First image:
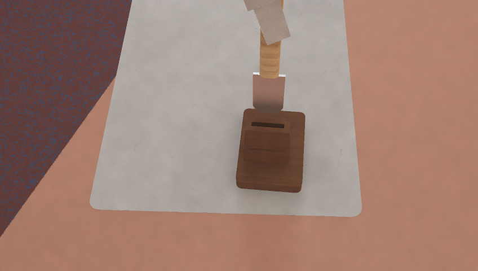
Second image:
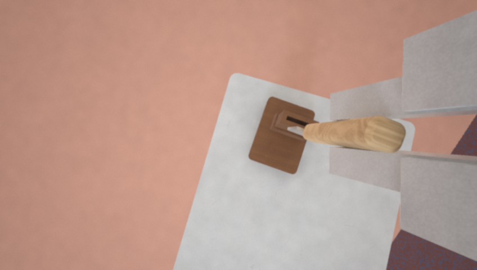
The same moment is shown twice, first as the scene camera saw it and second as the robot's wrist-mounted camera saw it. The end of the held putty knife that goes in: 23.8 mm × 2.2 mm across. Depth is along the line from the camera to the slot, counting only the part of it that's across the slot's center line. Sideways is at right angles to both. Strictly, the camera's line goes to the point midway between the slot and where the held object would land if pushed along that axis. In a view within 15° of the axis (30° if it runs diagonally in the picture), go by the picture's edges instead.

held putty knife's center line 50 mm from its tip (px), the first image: [269, 66]
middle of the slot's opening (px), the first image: [267, 124]
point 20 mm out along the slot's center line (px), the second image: [306, 118]
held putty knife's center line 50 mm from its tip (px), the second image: [315, 133]

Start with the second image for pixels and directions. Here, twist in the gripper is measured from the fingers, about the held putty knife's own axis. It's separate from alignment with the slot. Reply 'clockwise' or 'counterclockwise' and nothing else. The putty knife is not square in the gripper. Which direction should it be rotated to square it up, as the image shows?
counterclockwise

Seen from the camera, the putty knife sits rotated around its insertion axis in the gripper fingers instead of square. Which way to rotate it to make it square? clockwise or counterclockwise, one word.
counterclockwise
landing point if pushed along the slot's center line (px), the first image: [267, 113]
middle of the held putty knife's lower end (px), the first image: [267, 112]
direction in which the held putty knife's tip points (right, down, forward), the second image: [0.01, -0.01, 1.00]
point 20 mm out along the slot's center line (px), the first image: [268, 110]
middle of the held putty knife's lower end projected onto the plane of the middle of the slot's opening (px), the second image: [297, 133]

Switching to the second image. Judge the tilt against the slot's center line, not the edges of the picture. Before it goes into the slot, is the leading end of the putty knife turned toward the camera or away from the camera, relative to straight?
away

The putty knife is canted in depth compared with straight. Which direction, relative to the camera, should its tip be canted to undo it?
Toward the camera
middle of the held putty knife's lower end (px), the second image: [297, 133]

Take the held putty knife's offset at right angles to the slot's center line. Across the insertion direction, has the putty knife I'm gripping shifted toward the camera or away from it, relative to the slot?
It has shifted toward the camera.

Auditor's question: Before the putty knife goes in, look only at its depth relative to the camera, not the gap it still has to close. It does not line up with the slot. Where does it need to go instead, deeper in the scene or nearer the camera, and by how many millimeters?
Deeper in the scene, 7 mm
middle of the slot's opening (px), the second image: [299, 122]
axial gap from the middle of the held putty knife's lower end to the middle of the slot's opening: 2 mm

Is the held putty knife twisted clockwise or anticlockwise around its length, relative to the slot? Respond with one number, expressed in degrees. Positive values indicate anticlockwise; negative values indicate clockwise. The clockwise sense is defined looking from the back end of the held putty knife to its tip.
-1.4

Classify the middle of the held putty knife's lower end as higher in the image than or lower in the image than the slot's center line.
lower

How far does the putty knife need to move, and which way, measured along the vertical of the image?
8 mm toward the top

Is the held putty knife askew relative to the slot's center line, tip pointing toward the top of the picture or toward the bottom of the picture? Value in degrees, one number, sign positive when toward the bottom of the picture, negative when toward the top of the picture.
-4.6
